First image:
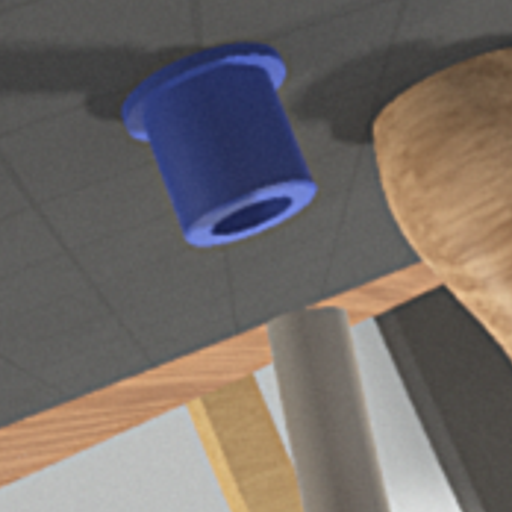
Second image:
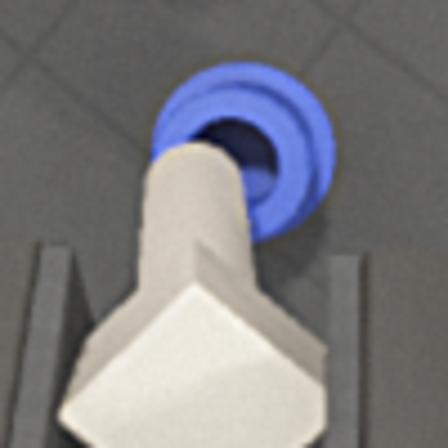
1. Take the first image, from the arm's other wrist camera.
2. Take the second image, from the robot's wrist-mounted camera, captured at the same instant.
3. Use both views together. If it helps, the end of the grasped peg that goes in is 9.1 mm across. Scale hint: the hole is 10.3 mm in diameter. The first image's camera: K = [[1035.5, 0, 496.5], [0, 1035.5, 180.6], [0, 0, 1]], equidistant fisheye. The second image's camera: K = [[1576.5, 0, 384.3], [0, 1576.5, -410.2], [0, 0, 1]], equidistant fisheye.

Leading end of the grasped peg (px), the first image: (306, 319)
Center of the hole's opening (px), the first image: (252, 216)
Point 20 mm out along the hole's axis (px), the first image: (319, 377)
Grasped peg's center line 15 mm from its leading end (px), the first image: (334, 452)
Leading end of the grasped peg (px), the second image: (194, 189)
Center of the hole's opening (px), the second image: (230, 165)
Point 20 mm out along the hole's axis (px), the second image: (208, 186)
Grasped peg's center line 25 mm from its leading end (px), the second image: (196, 280)
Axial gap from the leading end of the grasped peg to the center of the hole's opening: 13.6 mm
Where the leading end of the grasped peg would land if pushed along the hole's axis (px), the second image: (209, 175)
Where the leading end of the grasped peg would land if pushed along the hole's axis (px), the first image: (260, 208)

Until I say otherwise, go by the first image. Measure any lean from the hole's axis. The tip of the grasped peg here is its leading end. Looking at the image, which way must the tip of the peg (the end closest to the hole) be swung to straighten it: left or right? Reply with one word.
left

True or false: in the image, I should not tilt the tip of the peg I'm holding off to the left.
False

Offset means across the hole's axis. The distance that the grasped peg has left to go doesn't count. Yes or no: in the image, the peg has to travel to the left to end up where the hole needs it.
Yes

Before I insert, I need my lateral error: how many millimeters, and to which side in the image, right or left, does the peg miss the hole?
1.2 mm, right

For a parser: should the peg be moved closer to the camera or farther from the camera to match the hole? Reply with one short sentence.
It should be moved farther from the camera.

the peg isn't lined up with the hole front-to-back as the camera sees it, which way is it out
forward, toward the camera

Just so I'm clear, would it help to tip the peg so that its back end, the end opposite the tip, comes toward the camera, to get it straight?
No

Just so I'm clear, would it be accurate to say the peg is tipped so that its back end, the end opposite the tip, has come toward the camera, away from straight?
Yes
